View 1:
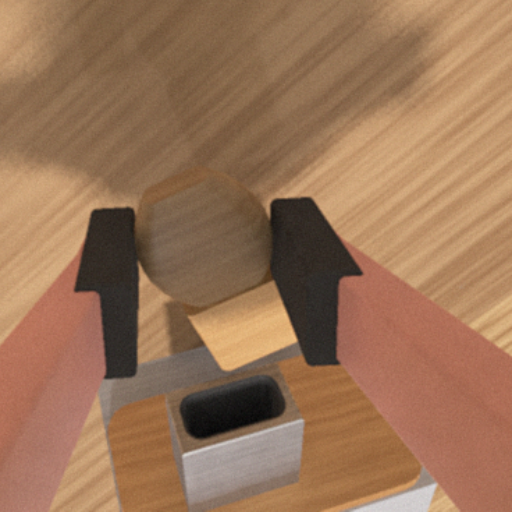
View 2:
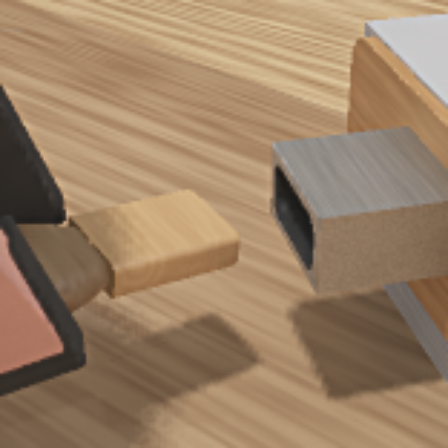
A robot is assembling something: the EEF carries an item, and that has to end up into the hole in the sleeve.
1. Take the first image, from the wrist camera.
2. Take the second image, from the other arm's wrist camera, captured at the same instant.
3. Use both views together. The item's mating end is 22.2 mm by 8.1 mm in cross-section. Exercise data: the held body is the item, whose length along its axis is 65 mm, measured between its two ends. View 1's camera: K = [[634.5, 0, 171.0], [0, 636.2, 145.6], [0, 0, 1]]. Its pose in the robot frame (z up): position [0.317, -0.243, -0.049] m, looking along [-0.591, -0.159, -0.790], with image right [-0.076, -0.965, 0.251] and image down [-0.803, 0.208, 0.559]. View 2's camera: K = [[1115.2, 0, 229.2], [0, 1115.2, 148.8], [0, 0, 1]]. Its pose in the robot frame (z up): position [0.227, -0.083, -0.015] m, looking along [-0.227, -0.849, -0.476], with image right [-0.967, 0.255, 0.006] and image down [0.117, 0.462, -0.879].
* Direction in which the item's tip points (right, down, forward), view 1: [0.33, 0.66, 0.67]

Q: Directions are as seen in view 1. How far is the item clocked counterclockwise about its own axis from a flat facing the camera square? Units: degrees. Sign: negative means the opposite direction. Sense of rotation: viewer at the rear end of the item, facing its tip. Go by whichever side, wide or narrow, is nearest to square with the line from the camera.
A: -5
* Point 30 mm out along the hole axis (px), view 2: (151, 235)

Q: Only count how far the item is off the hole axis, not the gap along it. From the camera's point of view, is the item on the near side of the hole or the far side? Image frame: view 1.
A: The far side.
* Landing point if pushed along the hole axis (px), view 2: (278, 217)

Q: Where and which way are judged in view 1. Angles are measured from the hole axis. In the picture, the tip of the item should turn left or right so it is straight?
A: left
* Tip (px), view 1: (258, 343)

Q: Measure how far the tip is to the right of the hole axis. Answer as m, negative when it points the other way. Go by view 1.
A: 0.0068

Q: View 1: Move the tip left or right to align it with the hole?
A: Left
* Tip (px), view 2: (213, 226)
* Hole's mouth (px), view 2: (292, 215)
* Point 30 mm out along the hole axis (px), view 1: (230, 333)

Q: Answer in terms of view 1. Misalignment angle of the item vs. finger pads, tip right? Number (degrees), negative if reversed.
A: 18
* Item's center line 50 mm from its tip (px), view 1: (199, 231)
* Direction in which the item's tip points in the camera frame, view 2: [0.85, -0.18, 0.50]
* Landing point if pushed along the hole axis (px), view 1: (257, 377)

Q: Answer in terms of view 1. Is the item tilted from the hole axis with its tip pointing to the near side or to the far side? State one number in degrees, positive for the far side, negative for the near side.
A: 10

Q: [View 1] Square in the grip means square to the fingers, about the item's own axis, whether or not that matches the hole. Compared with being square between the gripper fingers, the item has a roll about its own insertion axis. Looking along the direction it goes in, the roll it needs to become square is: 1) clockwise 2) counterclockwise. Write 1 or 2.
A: 1

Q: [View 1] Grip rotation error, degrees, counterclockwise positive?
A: +12°
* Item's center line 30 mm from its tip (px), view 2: (86, 257)
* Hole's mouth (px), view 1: (232, 405)
